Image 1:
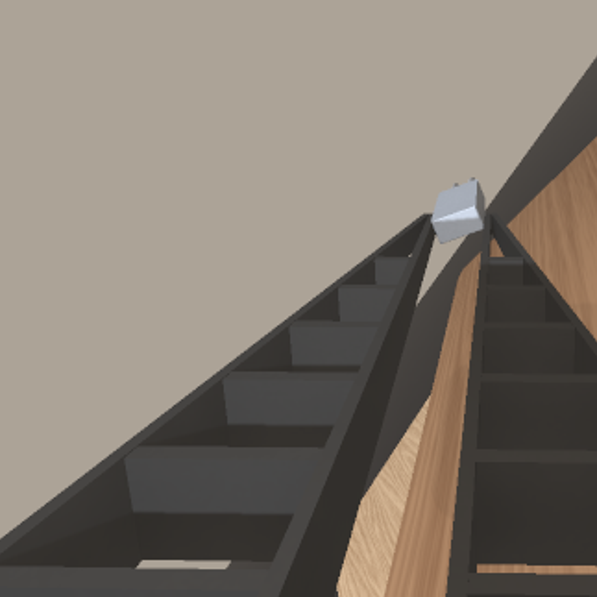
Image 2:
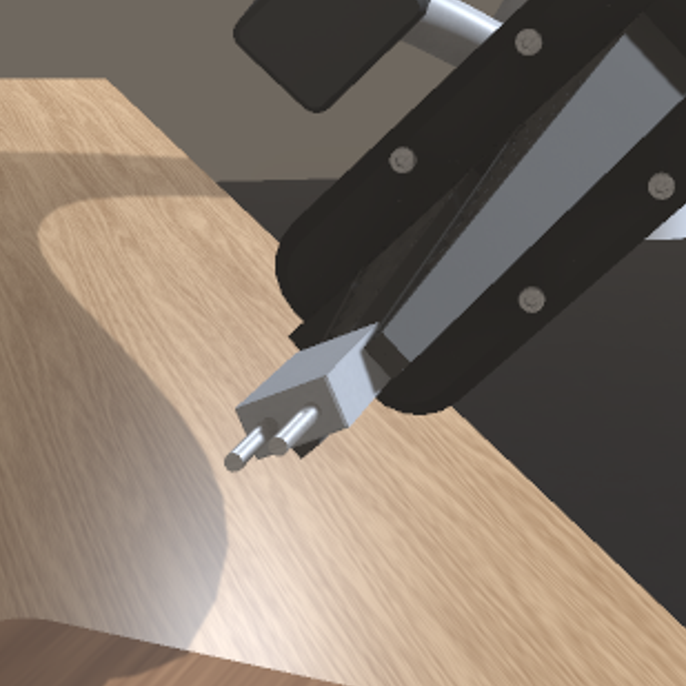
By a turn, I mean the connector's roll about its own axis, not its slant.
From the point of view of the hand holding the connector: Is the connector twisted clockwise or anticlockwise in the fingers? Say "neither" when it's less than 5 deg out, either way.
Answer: Anticlockwise
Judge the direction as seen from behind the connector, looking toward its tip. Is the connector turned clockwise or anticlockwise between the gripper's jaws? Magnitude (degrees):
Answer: Anticlockwise, 20 deg
